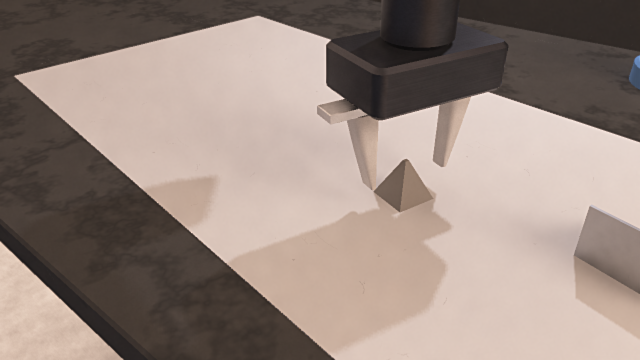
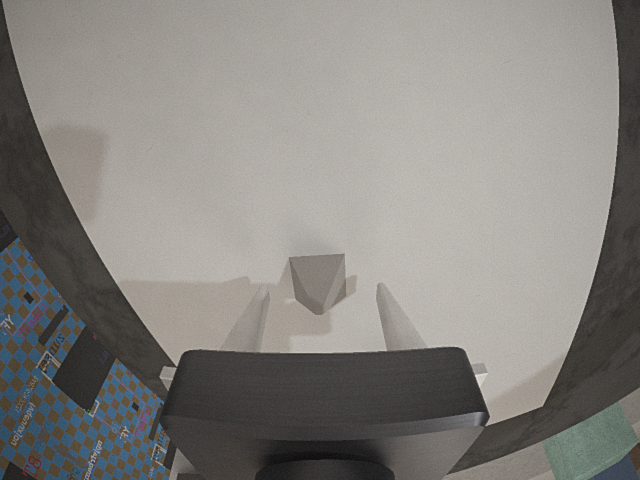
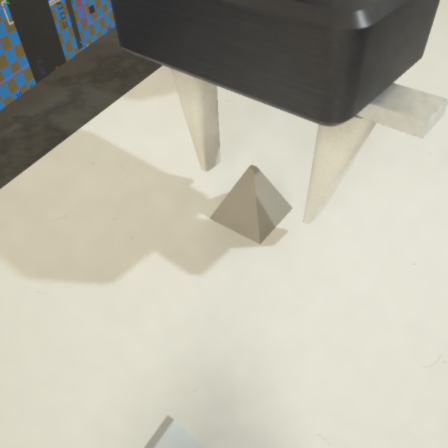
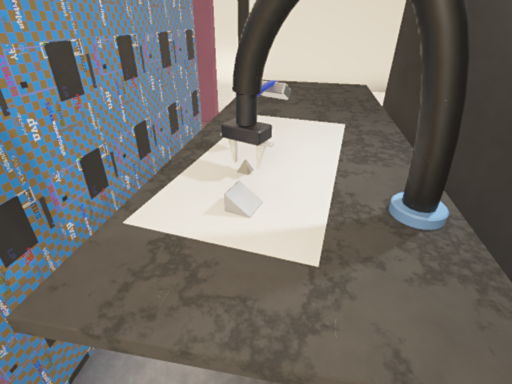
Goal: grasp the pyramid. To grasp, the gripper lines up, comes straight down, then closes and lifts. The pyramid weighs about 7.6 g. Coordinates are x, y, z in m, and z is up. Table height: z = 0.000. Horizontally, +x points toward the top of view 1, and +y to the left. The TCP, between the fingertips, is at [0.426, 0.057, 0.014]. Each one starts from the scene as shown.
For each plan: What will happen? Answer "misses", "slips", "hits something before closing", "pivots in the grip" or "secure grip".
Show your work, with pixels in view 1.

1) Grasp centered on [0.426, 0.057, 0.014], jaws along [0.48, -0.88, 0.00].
Open fingertips: [371, 185] and [437, 164]
Their height above the table: 0.014 m
Way in: clear.
The fingers overlap it by 0.013 m from their tips.
Width at the pads: 0.015 m
Once gripped, the pads press on it about 25° from head-on.
Weight: about 7.6 g
Center of mass: [403, 185], 0.002 m horizontally from the middle of where it's gripped
The pads can hold that.
Answer: secure grip

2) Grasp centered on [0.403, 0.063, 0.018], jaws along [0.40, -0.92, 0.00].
Open fingertips: [361, 200] and [436, 180]
Their height above the table: 0.018 m
Way in: clear.
Between the pads: nothing. They close 0.004 m to the side of it.
Answer: misses
